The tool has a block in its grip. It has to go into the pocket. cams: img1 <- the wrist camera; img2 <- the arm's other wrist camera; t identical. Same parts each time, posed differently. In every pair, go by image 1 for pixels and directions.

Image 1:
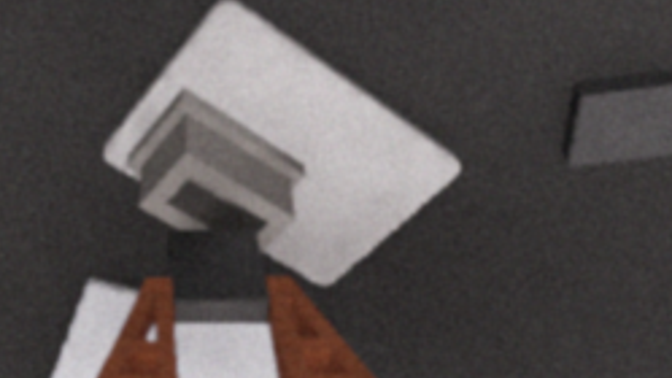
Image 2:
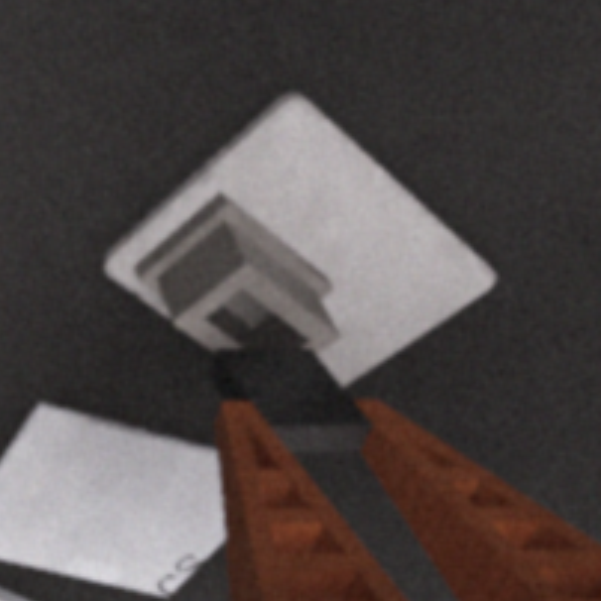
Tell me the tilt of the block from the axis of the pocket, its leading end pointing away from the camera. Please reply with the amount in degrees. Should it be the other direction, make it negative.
8
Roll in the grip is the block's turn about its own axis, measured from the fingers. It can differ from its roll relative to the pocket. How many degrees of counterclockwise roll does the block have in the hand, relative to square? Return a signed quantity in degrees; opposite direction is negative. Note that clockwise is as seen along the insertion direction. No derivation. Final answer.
0
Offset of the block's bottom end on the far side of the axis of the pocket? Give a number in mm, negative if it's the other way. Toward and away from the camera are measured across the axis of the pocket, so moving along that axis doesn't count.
1.2
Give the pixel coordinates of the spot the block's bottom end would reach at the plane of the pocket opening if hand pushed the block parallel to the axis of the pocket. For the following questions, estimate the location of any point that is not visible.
(210, 218)
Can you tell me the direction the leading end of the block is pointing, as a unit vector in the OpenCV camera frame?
[-0.03, -0.63, 0.78]
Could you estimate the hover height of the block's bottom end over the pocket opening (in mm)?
5.7 mm

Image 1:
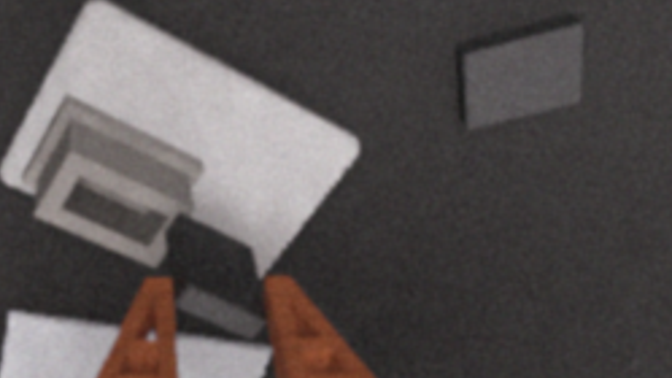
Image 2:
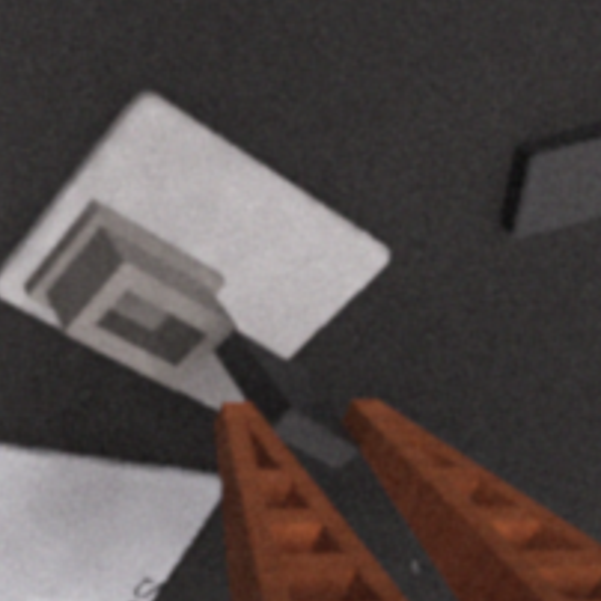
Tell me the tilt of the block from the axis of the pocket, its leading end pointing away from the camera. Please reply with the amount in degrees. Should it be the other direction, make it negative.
0
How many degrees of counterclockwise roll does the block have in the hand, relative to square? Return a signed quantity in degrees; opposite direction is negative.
-30
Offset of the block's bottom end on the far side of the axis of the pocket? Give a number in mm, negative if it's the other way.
4.6
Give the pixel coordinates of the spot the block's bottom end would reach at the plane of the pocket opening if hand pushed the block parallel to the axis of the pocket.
(206, 224)
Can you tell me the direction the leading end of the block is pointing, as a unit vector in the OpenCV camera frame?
[-0.06, -0.65, 0.76]
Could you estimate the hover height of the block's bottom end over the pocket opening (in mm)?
4.1 mm

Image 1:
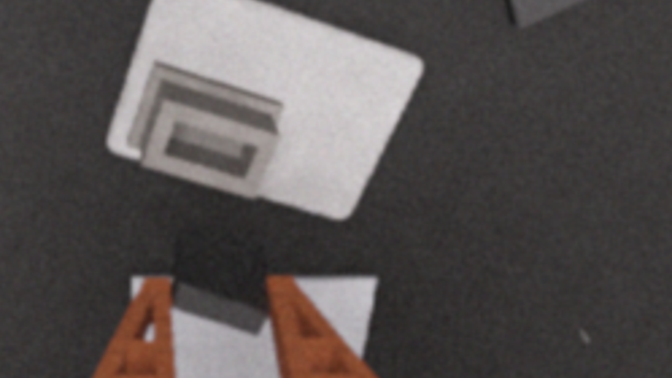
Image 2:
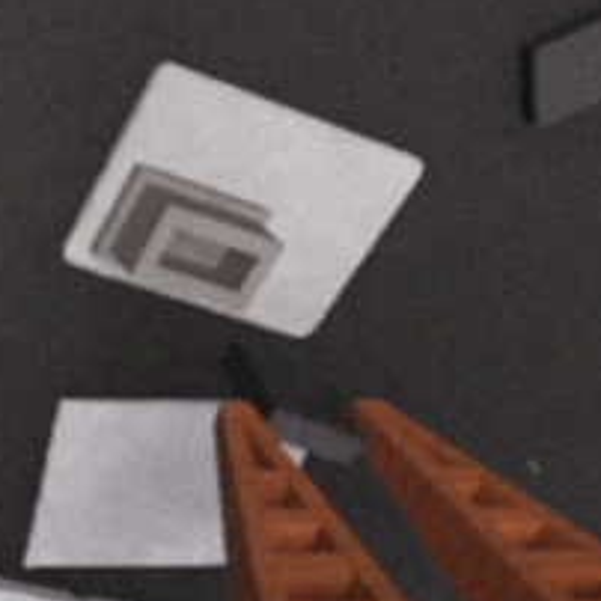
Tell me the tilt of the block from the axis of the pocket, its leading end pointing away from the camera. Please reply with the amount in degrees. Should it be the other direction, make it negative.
0
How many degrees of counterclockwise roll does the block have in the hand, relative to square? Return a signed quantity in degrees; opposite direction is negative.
-19
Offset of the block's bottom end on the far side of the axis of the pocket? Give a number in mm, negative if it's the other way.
3.9
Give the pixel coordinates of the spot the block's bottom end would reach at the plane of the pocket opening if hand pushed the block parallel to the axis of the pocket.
(204, 171)
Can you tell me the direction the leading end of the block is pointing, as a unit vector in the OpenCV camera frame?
[0.06, -0.60, 0.80]
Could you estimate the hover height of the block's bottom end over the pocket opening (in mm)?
28.7 mm

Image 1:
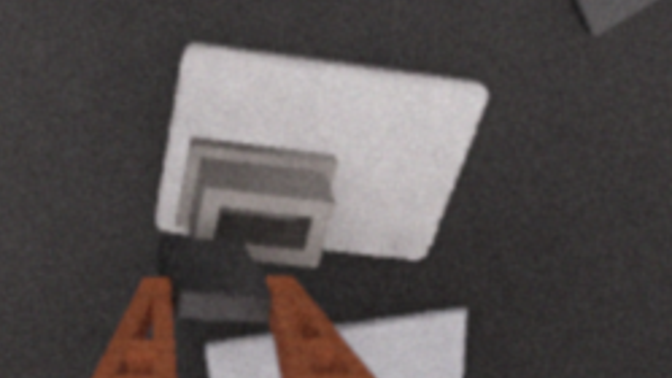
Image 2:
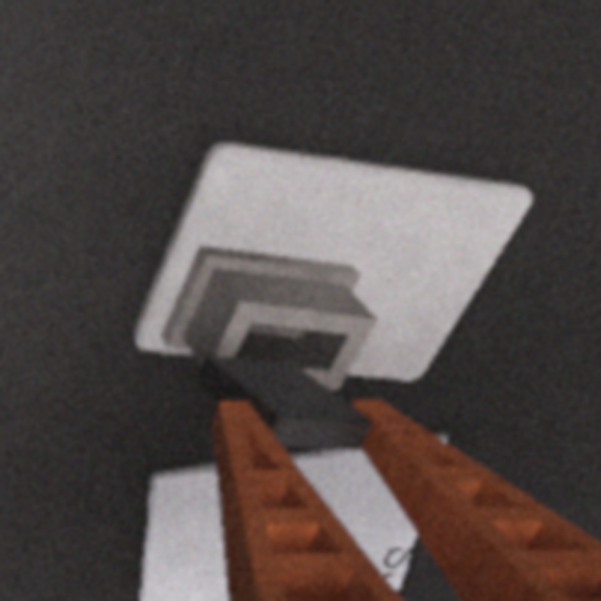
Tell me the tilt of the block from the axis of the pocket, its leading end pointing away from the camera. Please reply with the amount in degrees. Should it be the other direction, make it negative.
6
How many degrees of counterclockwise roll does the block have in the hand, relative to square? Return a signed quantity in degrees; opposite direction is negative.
-8
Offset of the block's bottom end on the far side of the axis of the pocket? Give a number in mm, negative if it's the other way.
-4.0
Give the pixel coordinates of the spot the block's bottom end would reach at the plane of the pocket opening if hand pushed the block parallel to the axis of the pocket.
(195, 221)
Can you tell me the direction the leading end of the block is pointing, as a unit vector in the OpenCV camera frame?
[-0.16, -0.51, 0.85]
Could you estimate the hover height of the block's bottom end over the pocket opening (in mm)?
9.5 mm

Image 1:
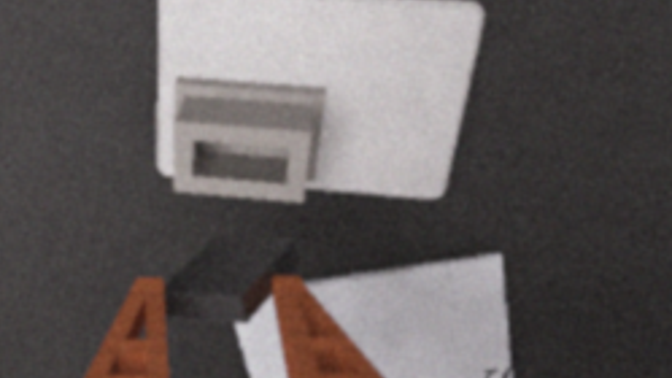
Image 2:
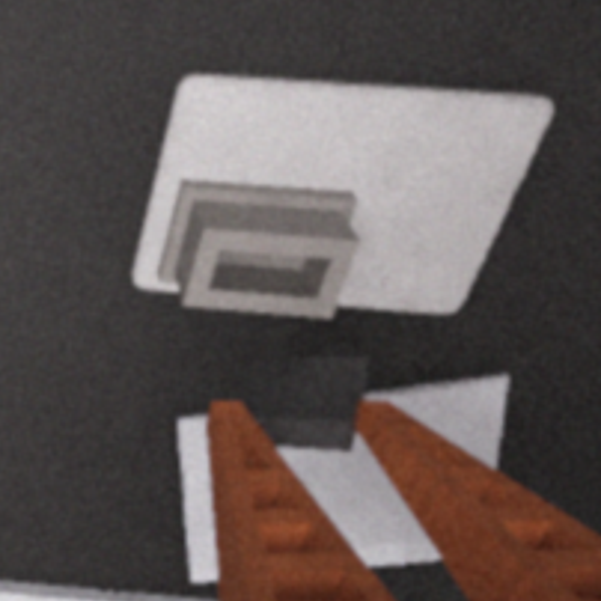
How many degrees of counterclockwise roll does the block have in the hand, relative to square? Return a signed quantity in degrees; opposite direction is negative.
15
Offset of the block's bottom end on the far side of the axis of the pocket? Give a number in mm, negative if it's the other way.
6.5
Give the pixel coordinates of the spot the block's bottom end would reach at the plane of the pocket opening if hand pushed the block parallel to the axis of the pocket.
(265, 199)
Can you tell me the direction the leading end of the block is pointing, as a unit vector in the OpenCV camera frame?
[0.50, -0.51, 0.70]
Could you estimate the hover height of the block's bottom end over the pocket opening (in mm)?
16.9 mm

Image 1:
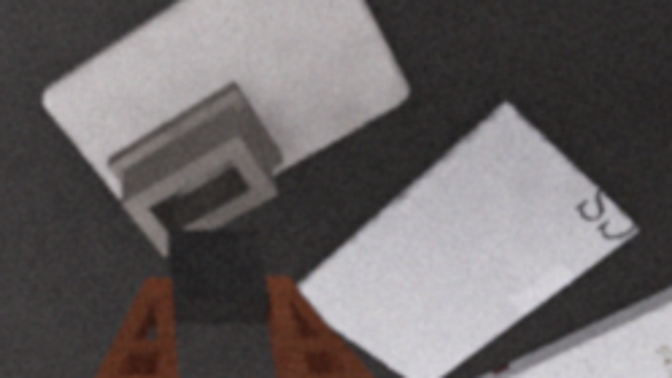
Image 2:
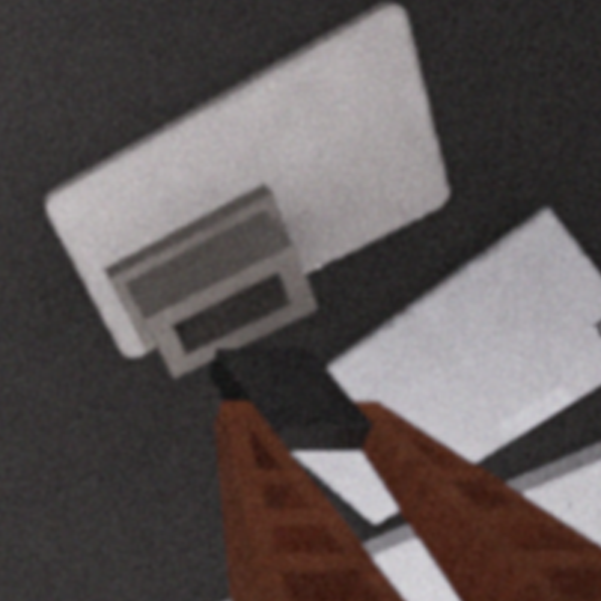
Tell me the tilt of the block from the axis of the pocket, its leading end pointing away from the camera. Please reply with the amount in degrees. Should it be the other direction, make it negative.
2
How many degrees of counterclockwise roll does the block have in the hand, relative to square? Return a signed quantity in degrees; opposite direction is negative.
0
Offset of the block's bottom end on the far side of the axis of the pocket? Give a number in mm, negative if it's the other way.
2.5
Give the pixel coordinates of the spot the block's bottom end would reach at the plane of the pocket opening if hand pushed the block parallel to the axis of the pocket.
(207, 210)
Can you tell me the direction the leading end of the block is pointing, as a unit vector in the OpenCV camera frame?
[-0.03, -0.63, 0.78]
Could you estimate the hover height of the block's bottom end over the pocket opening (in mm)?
9.4 mm
